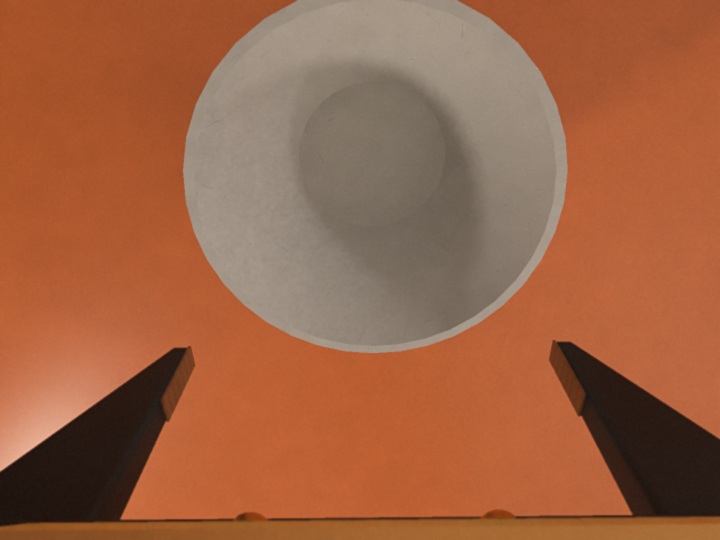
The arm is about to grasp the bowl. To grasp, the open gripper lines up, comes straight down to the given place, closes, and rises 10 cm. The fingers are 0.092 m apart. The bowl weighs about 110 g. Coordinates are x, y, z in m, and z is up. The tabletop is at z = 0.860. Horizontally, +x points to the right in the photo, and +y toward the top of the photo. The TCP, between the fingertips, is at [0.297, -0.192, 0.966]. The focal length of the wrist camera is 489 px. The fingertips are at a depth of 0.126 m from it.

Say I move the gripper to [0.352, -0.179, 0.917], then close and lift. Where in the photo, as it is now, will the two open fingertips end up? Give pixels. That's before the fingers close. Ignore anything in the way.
[395, 232] and [674, 226]

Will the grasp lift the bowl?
No

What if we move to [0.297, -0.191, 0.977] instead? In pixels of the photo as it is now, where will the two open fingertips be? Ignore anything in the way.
[179, 380] and [566, 374]

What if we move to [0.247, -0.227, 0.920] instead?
[112, 351] and [357, 347]

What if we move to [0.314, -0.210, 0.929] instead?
[281, 327] and [551, 322]

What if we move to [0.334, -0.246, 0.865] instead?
[348, 312] and [536, 308]
